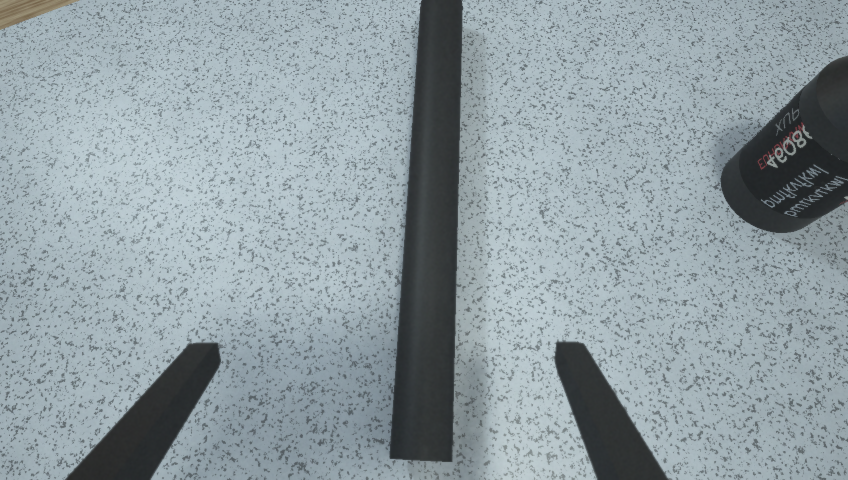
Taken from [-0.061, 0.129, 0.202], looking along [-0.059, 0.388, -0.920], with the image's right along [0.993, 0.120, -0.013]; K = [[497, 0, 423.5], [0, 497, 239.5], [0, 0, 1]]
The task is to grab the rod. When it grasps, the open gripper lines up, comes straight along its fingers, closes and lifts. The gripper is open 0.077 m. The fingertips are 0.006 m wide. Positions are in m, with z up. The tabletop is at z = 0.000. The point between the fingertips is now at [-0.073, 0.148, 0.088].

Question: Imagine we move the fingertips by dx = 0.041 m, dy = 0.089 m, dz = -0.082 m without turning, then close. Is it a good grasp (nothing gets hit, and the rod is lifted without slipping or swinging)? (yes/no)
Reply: no
